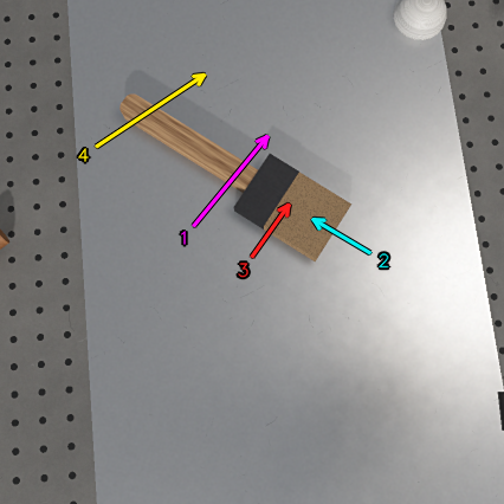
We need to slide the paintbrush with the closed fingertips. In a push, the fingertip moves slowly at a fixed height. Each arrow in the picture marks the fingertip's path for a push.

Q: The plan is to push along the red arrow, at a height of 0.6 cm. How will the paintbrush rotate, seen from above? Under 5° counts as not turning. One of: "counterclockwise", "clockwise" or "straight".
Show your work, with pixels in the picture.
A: The push goes from (252, 256) to (288, 205).
In the picture, it goes mostly up.
The center of mass is at (249, 181).
The push's line passes right of the center of mass.
Pushing up, right of the center of mass, turns it counterclockwise.
Answer: counterclockwise
